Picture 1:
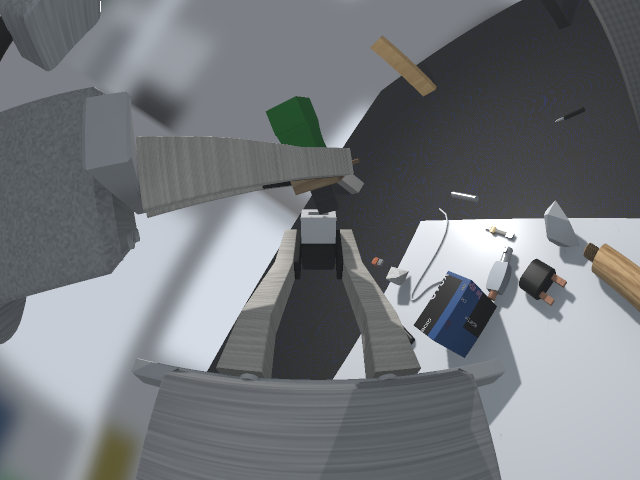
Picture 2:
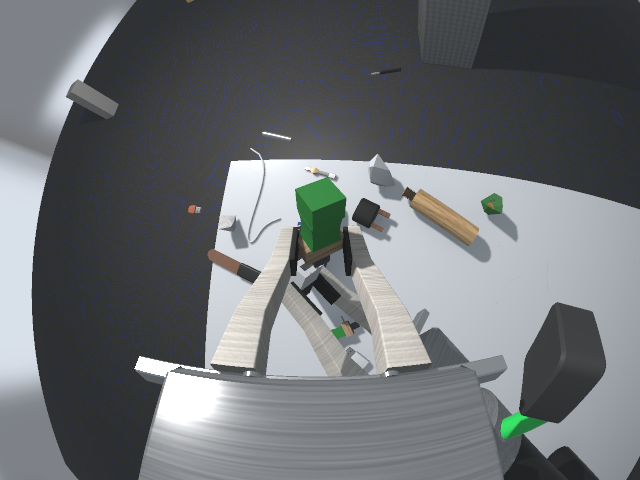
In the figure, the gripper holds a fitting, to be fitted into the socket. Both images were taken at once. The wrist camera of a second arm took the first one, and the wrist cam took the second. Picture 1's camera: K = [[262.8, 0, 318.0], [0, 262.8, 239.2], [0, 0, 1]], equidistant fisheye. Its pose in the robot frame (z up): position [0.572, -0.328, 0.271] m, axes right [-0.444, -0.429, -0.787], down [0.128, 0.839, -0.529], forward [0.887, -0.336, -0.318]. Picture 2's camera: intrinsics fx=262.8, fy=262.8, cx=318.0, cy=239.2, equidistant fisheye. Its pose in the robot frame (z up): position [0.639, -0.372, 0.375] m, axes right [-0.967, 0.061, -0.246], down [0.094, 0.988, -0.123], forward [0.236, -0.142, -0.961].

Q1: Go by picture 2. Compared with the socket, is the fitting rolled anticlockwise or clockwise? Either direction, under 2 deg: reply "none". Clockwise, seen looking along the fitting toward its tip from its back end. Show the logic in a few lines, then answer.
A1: Across its tip, its midline runs from (313, 266) to (327, 259)
Matched to the socket, that would run from (315, 267) to (325, 257)
So it's rolled about 20° clockwise
Answer: Clockwise

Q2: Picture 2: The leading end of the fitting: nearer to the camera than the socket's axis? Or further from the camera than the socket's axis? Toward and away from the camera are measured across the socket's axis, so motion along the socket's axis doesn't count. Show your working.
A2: Picture 2: tip at (320, 262), socket at (307, 265)
Picture 1: tip at (329, 211), socket at (318, 213)
Let g be the gap along the axis, d the offset away from picture 2's camera, and s the offset to the right in picture 2
s ≈ 5.8 mm
In picture 2 it looks 4.0 mm out along the axis: 0.71 g + 0.7 d - 0.02 s = 4.0
In picture 1 it looks 5.0 mm across the axis (right is positive): 0.93 d + 0.38 s = 5.0
Solving: g = 2.8 mm, d = 3.0 mm
Answer: Further

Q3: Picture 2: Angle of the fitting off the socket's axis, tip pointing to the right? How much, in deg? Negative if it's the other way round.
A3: 14

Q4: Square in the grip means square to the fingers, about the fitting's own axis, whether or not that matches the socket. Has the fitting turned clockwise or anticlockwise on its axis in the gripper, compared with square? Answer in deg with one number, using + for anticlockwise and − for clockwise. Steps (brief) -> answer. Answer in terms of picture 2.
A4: Across its tip, its midline runs from (313, 266) to (327, 259)
Square in the fingers, that would run from (312, 262) to (328, 262)
So it's rolled about 29° anticlockwise
Answer: 29

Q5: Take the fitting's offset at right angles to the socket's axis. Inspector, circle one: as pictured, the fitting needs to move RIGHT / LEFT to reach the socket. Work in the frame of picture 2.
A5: Left

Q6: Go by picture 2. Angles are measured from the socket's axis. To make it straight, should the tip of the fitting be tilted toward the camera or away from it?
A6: The tip should be tilted 17° toward the camera.
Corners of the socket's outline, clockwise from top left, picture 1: (308, 211), (328, 211), (328, 214), (308, 214)
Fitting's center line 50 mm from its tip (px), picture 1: (288, 105)
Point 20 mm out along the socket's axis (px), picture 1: (318, 171)
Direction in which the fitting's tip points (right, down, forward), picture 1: [0.35, 0.88, 0.32]
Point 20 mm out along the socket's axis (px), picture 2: (319, 238)
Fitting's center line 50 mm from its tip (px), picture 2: (320, 194)
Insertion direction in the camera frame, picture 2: [-0.31, 0.72, 0.63]
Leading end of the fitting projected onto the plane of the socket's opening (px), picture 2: (319, 265)
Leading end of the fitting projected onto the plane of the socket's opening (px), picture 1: (329, 216)
